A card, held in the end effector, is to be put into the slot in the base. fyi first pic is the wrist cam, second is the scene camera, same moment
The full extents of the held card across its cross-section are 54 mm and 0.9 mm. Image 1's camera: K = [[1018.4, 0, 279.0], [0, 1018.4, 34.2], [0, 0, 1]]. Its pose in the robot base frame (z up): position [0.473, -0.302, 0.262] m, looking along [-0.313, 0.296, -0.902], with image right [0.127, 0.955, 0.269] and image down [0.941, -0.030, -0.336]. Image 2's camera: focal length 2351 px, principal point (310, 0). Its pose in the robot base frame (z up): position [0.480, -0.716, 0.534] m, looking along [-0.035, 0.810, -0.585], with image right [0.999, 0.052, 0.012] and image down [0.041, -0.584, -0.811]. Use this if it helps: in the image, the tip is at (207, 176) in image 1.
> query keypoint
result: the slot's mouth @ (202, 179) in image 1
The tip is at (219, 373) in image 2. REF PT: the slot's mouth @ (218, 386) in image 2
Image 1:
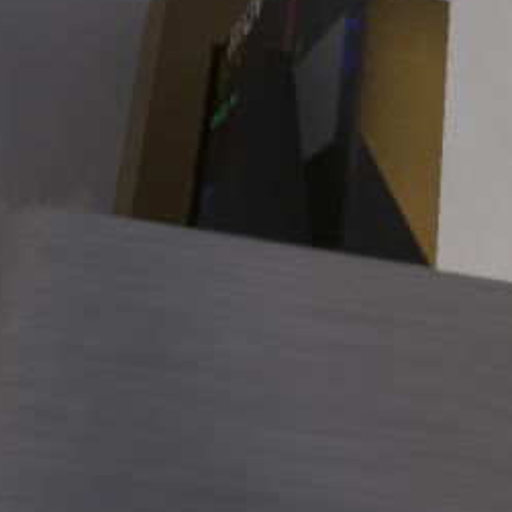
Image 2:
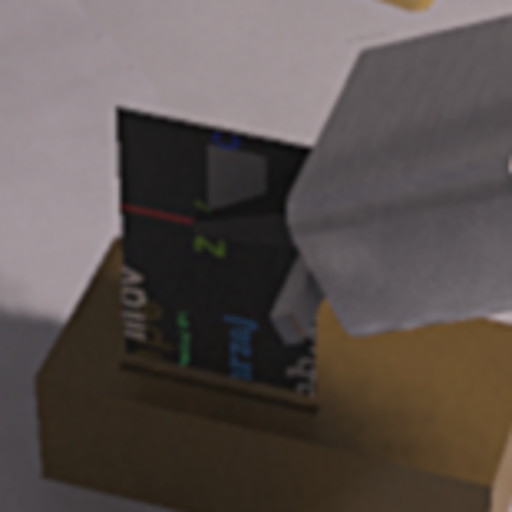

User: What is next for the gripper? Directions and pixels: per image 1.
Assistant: It's lined up and straight, so guide it straight in.
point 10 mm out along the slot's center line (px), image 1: (213, 168)
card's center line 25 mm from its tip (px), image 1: (238, 144)
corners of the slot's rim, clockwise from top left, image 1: (214, 42), (229, 45), (188, 331), (171, 329)
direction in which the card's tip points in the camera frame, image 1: [-0.27, 0.34, 0.90]
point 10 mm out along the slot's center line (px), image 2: (218, 360)
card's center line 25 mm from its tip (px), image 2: (218, 306)
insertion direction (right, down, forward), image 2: [-0.01, 0.81, 0.58]
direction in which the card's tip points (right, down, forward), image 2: [-0.01, 0.81, 0.59]
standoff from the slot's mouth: 5.1 mm
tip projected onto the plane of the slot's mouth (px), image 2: (219, 387)
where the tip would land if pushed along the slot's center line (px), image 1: (201, 181)
